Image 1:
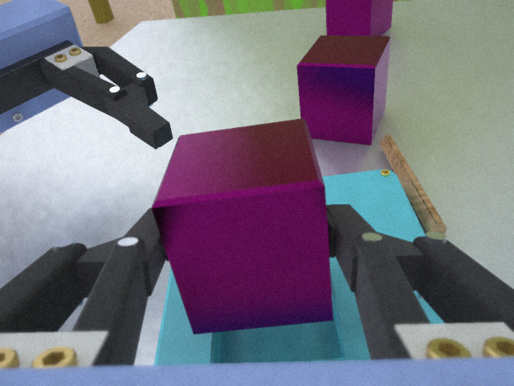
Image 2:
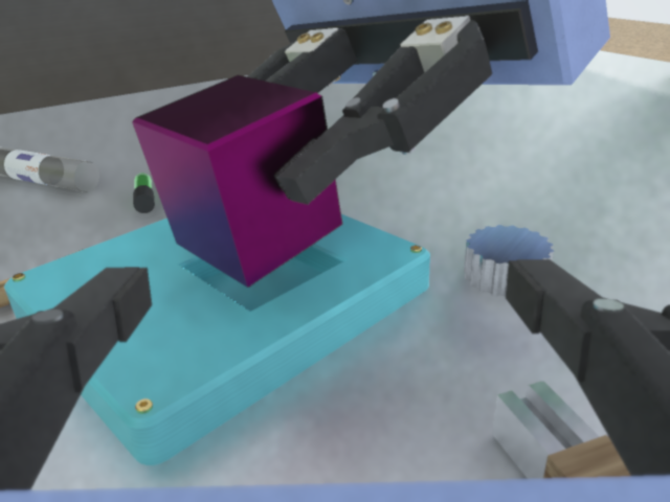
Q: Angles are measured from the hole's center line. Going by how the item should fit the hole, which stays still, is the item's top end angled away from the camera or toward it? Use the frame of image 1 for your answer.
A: The top end is angled 8 degrees away from the camera.
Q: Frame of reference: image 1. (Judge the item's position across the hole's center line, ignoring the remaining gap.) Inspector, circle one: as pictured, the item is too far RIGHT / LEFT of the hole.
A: Left
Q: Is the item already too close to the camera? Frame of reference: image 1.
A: No
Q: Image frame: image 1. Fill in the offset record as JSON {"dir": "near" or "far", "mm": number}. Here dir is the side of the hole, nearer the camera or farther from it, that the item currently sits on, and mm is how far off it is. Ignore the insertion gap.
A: {"dir": "far", "mm": 2.2}
